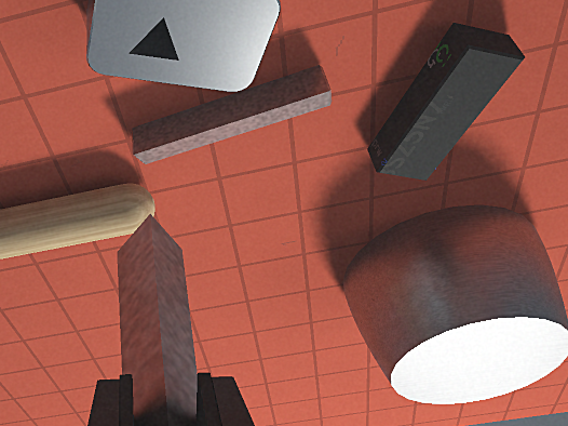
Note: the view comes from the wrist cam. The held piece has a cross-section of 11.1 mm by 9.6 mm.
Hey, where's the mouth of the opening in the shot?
(157, 44)

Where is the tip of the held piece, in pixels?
(149, 236)

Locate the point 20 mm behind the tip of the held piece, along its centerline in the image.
(158, 341)

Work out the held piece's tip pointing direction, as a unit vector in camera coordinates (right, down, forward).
[-0.05, -0.77, 0.64]

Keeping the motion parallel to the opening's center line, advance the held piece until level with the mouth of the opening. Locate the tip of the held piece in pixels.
(136, 53)

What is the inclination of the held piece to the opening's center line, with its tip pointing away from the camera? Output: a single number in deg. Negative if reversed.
-1

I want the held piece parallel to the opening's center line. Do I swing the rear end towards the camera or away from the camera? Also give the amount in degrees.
1° towards

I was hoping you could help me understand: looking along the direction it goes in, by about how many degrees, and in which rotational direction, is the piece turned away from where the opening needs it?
11° counterclockwise

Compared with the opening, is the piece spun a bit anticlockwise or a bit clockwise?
anticlockwise

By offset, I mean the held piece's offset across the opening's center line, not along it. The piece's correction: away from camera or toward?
Toward the camera.

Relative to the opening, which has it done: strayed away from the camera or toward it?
away
